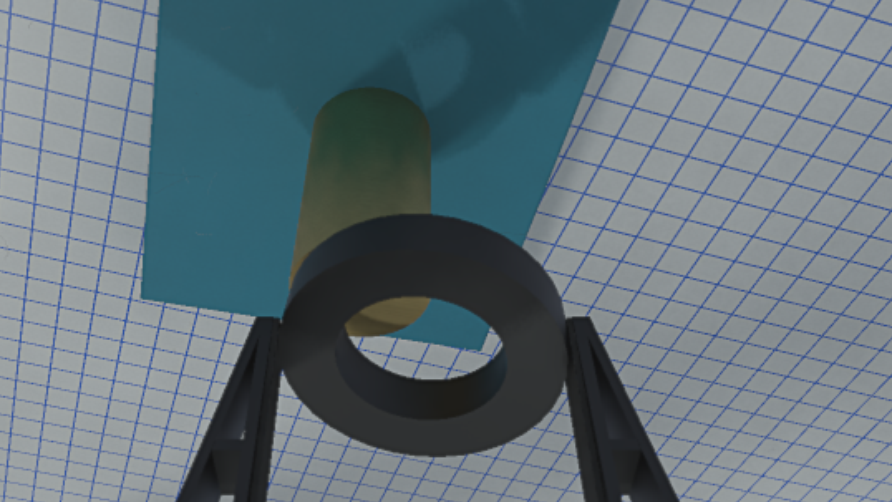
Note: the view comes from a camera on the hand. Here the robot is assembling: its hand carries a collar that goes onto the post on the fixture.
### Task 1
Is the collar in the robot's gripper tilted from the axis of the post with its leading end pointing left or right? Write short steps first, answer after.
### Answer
Leading end at x=425, y=321
10 mm back along its center line: x=419, y=369
If it were straight, that would be at x=424, y=373
The difference has a component of 5.6 px left
At about 6.71 px/mm, that's 5.6 / 6.71 = 0.8 mm
Its tail end leans asin(0.8 / 10) = 5° that way, so its leading end points right
=> right

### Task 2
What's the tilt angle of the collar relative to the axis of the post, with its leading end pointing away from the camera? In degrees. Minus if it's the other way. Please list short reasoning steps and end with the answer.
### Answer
Leading end at x=425, y=321
10 mm back along its center line: x=419, y=369
If it were straight, that would be at x=424, y=373
The difference has a component of 3.2 px towards the camera
At about 4.3 px/mm, that's 3.2 / 4.3 = 0.7 mm
Its tail end leans asin(0.7 / 10) = 4° that way, so its leading end points away from the camera
=> 4

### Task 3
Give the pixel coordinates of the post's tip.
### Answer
x=360, y=290

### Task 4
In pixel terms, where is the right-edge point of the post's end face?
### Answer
x=431, y=292

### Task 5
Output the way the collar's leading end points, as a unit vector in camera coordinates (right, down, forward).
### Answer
[0.10, -0.54, 0.84]

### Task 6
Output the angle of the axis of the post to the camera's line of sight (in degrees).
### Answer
47°

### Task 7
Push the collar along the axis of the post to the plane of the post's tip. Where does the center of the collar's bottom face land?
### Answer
x=425, y=294
